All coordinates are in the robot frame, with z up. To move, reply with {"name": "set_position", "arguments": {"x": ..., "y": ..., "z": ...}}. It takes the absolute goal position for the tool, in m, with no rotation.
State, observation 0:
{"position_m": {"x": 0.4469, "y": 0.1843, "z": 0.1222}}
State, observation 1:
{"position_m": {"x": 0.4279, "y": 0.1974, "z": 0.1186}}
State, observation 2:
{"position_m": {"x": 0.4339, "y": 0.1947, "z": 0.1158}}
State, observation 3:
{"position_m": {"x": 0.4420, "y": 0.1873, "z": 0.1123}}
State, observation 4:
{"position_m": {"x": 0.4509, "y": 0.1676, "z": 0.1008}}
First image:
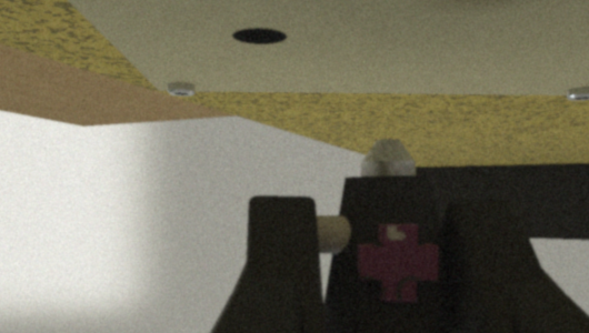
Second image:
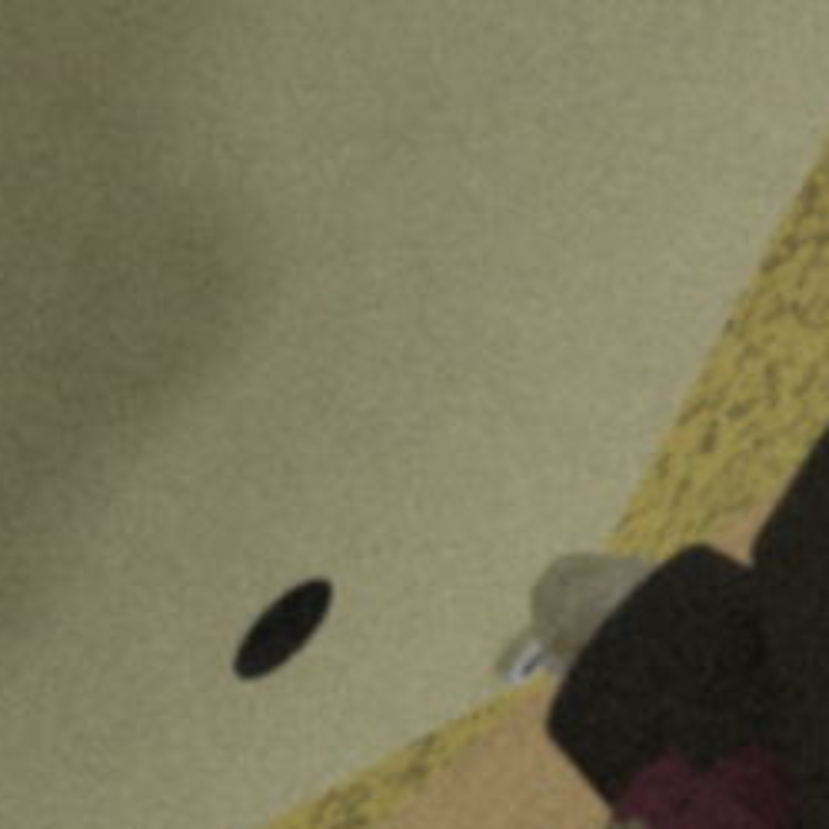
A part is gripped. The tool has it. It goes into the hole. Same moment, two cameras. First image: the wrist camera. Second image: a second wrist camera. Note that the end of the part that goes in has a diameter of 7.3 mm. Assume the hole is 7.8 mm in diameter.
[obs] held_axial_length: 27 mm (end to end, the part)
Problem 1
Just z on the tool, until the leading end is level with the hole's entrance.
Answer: {"name": "set_position", "arguments": {"x": 0.4509, "y": 0.1676, "z": 0.0862}}
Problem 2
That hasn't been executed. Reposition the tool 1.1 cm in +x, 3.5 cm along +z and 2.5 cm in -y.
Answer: {"name": "set_position", "arguments": {"x": 0.4619, "y": 0.1426, "z": 0.1358}}
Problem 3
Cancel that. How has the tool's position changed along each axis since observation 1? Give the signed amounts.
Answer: {"x": 0.0230, "y": -0.0298, "z": -0.0178}
